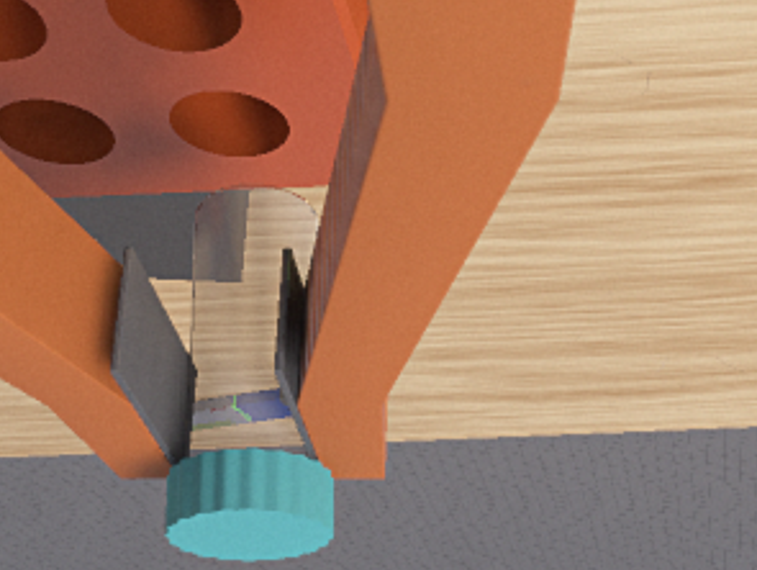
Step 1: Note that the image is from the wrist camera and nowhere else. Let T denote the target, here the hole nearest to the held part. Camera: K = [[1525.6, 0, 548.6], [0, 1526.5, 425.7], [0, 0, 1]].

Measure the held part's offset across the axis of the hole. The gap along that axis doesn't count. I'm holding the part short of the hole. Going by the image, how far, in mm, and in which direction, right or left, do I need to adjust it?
4.4 mm, left

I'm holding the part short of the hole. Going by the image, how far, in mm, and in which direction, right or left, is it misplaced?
4.4 mm, right

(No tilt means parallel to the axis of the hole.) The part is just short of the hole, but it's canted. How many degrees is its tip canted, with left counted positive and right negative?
+3.0°

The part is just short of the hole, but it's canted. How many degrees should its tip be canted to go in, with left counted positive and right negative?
-3.0°

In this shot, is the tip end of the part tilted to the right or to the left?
It's tilted to the left.

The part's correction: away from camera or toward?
Away from the camera.

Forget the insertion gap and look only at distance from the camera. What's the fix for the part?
Move it away from the camera.
